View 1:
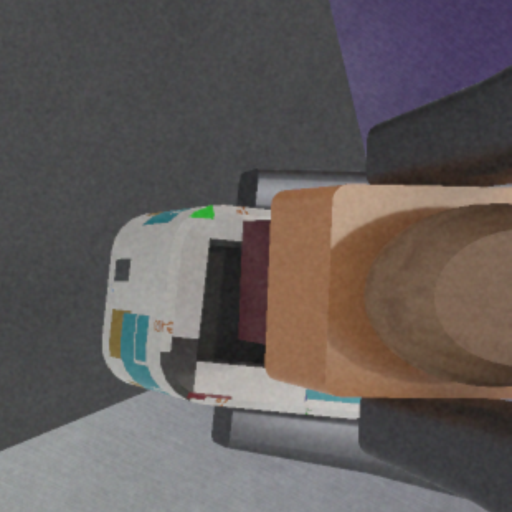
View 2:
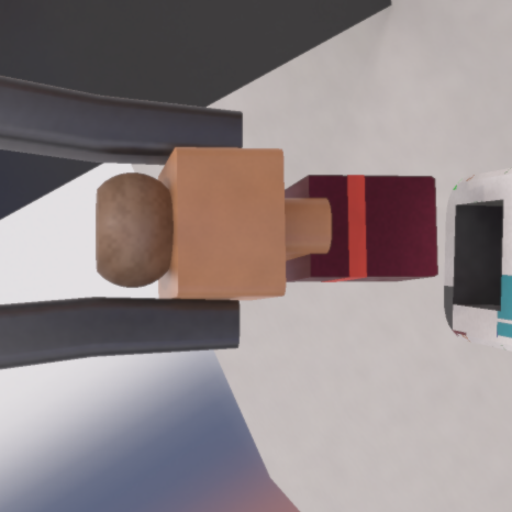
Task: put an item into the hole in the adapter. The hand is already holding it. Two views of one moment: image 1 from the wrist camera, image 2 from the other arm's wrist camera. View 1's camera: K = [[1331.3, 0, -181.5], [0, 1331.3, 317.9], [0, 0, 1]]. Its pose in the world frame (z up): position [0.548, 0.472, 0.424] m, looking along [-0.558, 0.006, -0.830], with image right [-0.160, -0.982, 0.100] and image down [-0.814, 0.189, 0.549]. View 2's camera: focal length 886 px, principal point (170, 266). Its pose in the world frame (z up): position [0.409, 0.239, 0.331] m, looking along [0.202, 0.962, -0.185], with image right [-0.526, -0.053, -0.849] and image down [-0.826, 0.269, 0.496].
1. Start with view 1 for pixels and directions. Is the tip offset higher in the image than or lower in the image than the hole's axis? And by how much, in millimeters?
Higher, 4 mm

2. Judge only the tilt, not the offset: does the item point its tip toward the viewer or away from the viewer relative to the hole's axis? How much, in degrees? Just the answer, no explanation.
0 degrees

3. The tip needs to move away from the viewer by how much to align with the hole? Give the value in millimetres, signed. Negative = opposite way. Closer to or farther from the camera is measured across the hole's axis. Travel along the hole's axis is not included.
0

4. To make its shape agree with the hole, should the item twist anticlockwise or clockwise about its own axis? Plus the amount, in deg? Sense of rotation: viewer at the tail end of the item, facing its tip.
Clockwise, 5 degrees

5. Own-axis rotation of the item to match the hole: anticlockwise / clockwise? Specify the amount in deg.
Clockwise, 5 degrees

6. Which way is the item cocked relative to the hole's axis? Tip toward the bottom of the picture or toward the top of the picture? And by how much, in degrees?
Up, 1 degree
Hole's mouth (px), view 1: (262, 305)
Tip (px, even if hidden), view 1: (296, 280)
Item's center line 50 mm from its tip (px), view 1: (470, 293)
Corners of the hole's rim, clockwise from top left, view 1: (209, 238), (329, 250), (315, 373), (196, 361)
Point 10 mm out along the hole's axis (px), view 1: (287, 307)
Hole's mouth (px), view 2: (476, 255)
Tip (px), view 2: (418, 231)
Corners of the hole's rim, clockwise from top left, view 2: (455, 204), (504, 199), (500, 311), (452, 304)
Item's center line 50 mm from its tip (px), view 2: (160, 230)
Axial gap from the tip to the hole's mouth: 12 mm
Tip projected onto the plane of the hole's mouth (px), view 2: (477, 232)
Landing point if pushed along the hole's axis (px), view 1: (265, 280)
